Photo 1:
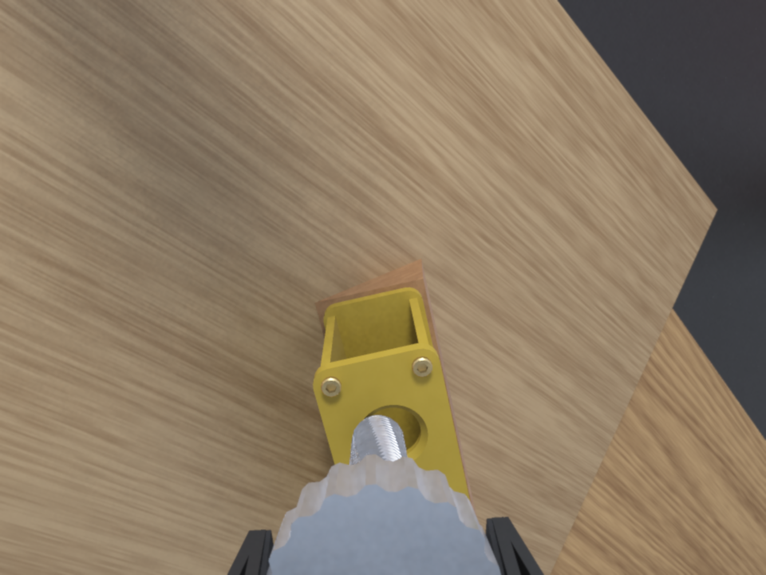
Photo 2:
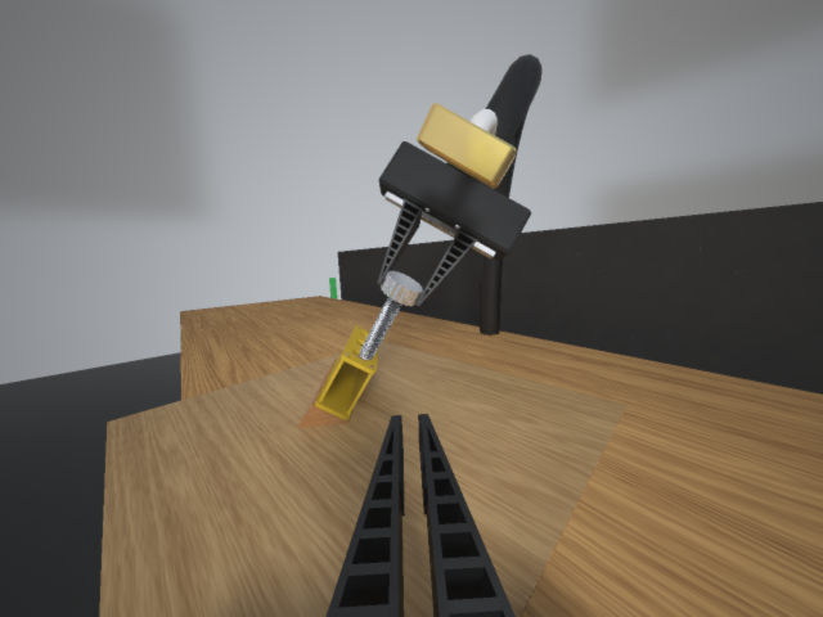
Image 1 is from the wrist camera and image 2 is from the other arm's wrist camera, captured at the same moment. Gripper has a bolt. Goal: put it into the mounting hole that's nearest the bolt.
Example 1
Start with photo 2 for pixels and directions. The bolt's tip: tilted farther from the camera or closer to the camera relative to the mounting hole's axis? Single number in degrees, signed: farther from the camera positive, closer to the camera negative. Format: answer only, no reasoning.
15
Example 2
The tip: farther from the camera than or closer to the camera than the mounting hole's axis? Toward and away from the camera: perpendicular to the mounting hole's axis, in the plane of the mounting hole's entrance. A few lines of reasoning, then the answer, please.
Photo 2: tip at [365, 355], mounting hole at [361, 355]
Photo 1: tip at [377, 439], mounting hole at [393, 436]
Let g be the gap along the axis, d the offset away from photo 2's camera, and s the offset to the right in photo 2
s ≈ 4.7 mm
In photo 2 it looks 1.7 mm out along the axis: 0.95 g + 0.32 d = 1.7
In photo 1 it looks 0.7 mm out along the axis: 0.51 g + 0.86 d + 0.04 s = 0.7
Solving: g = 2.0 mm, d = -0.6 mm
=> closer
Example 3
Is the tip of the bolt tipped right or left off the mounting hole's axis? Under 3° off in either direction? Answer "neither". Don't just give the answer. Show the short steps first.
Tip at [365, 355]
50 mm back along its center line: [385, 318]
If it were straight, that would be at [388, 315]
The difference has a component of 1.0 px left
At about 0.96 px/mm, that's 1.0 / 0.96 = 1.0 mm
Its rear end leans asin(1.0 / 50) = 1° that way, so its tip points right
=> neither
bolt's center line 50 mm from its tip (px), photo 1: [379, 499]
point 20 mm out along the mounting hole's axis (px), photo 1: [396, 473]
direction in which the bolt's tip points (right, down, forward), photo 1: [-0.02, -0.04, 1.00]
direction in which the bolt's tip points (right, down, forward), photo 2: [-0.46, 0.81, 0.36]
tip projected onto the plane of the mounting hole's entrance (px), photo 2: [364, 357]
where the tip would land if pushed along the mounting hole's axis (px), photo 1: [377, 436]
